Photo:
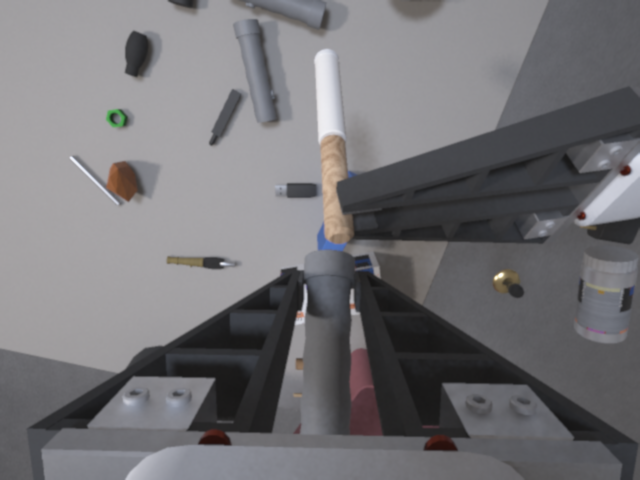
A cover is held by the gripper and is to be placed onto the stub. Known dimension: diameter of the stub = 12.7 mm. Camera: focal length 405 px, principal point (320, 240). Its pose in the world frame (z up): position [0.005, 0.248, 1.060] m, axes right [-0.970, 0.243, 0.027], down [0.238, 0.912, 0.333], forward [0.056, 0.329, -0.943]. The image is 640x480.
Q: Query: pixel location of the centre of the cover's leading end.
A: (329, 258)
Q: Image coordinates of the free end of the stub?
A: (339, 238)
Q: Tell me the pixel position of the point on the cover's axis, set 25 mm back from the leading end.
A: (328, 313)
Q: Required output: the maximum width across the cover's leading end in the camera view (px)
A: 50
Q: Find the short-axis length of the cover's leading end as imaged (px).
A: 18
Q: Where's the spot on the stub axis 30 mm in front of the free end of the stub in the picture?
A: (344, 303)
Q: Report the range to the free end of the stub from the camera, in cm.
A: 17.6 cm
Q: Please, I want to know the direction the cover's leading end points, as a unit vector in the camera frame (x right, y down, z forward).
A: [0.03, -0.92, 0.39]
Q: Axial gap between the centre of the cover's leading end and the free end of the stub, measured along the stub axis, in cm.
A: 0.32 cm
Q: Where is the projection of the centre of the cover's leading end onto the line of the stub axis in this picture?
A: (340, 245)
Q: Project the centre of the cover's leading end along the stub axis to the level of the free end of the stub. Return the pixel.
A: (329, 252)
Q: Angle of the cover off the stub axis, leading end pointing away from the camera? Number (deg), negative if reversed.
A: -8.7
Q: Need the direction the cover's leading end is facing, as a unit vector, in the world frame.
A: [-0.23, -0.70, -0.68]
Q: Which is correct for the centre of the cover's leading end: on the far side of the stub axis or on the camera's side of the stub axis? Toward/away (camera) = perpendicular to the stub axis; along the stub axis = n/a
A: Far side
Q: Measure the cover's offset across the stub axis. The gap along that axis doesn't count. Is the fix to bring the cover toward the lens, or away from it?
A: Toward the lens, 11.4 mm.
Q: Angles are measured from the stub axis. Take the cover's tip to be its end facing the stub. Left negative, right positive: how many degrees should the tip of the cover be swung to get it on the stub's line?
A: -4.4°
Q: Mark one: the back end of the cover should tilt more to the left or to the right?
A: right
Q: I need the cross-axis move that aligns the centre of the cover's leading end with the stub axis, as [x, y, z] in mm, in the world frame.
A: [-6.2, -8.0, 7.2]
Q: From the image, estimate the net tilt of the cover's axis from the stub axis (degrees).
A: 9.7
